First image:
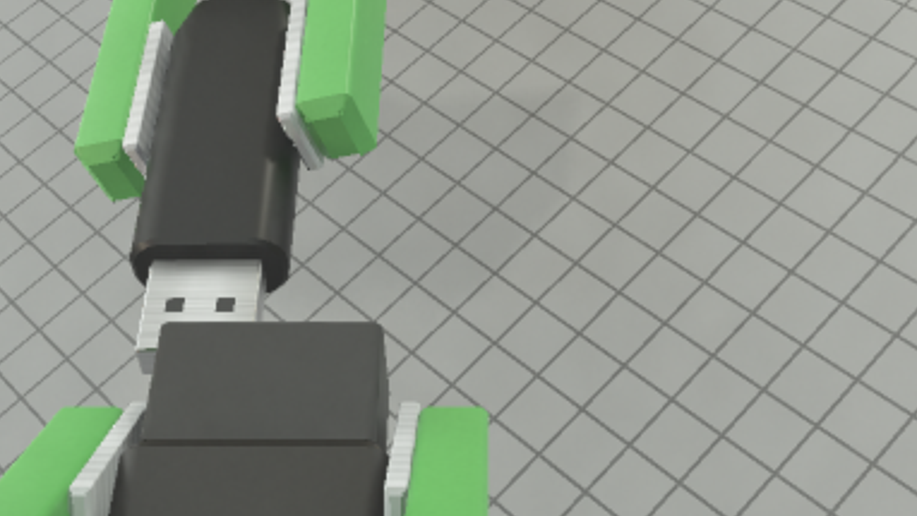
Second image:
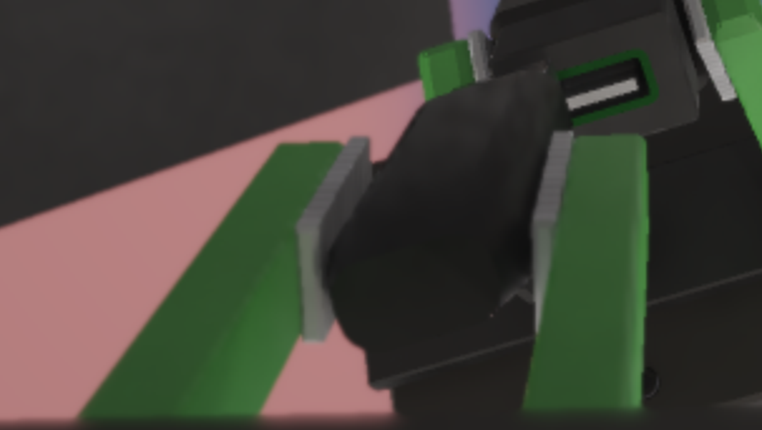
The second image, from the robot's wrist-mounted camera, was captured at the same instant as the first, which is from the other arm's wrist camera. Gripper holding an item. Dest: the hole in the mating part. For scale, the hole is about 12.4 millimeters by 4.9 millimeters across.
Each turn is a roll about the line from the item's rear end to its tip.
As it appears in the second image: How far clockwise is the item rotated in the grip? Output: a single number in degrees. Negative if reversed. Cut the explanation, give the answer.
-17
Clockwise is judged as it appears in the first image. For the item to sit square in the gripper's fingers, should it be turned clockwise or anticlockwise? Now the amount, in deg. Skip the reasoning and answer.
anticlockwise, 17°
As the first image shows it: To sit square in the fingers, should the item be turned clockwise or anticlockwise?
anticlockwise
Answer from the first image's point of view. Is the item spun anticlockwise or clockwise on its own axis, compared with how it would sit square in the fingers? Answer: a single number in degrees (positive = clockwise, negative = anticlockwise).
17
